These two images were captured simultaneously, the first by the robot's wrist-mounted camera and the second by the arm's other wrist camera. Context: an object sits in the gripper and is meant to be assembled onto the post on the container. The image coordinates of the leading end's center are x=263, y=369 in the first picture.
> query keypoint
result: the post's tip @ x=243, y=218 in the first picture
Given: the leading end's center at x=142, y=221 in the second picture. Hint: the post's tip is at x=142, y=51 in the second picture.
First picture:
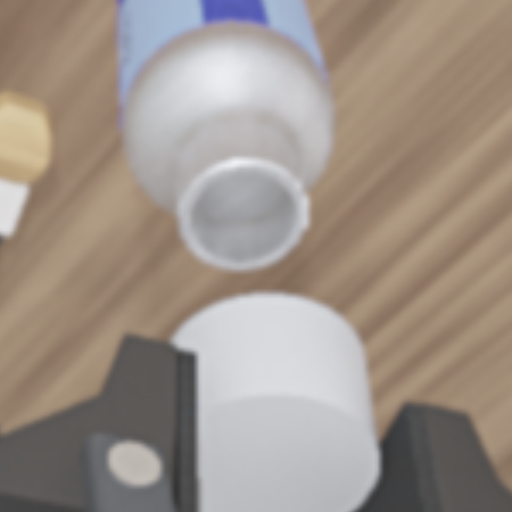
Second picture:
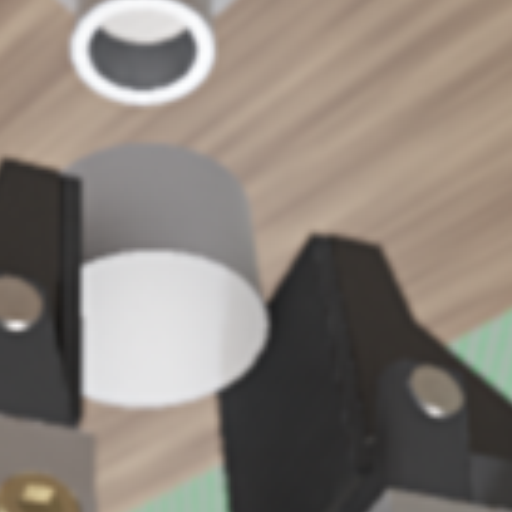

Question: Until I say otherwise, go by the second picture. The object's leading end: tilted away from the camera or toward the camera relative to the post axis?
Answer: away
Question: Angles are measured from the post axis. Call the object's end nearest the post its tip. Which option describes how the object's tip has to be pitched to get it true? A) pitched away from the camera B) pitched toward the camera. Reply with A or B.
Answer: B
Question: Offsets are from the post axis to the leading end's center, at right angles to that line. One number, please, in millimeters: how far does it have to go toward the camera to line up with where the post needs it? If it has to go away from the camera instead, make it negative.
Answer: -2 mm
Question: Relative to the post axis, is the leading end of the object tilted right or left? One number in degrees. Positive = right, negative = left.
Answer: -3
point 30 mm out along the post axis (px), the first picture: x=269, y=370
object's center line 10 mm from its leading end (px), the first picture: x=267, y=435
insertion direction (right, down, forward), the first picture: [-0.06, -0.67, 0.74]
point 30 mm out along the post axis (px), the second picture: x=137, y=249
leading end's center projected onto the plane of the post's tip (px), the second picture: x=146, y=40
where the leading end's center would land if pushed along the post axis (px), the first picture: x=240, y=230
